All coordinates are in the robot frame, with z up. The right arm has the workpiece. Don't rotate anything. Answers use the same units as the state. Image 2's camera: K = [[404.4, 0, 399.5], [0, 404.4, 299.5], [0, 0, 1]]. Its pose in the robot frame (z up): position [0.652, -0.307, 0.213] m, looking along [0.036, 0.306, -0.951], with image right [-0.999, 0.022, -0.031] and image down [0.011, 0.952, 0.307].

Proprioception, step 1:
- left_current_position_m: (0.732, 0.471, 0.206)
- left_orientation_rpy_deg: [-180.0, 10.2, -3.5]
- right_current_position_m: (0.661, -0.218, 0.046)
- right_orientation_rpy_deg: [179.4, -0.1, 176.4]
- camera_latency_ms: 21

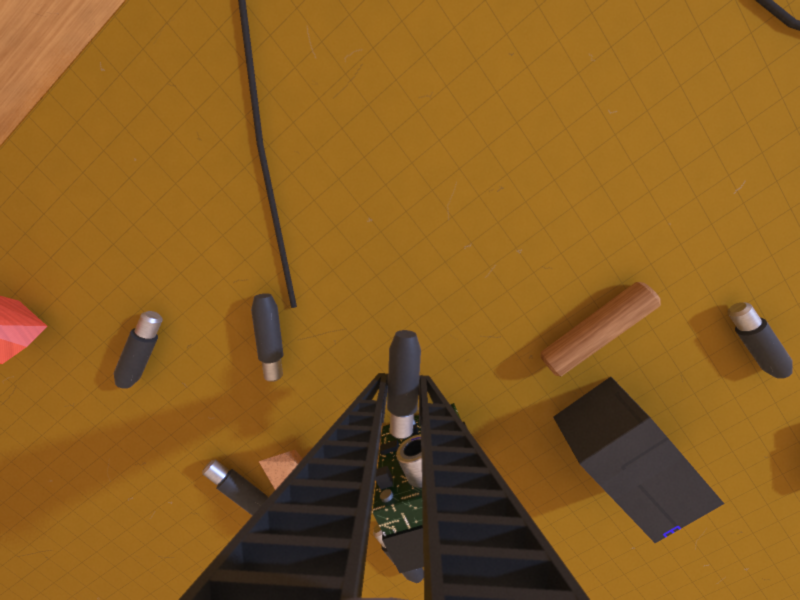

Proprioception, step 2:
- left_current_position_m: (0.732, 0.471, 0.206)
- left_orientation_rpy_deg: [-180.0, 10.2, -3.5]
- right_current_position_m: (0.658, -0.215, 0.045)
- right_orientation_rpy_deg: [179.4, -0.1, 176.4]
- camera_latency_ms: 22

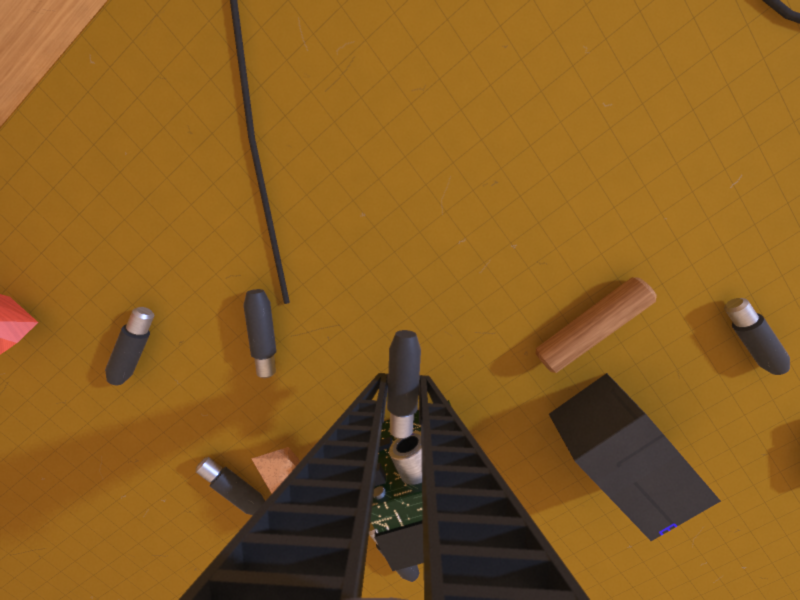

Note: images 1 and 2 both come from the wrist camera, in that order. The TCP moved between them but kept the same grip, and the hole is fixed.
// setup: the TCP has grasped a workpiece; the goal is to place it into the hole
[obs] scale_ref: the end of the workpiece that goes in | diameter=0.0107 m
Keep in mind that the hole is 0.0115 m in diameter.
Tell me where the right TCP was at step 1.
(0.661, -0.218, 0.046)
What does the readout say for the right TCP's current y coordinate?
-0.215
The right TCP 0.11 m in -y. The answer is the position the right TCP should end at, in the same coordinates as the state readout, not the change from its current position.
(0.658, -0.325, 0.045)
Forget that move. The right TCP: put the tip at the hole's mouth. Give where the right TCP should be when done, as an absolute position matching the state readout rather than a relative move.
(0.655, -0.209, 0.045)
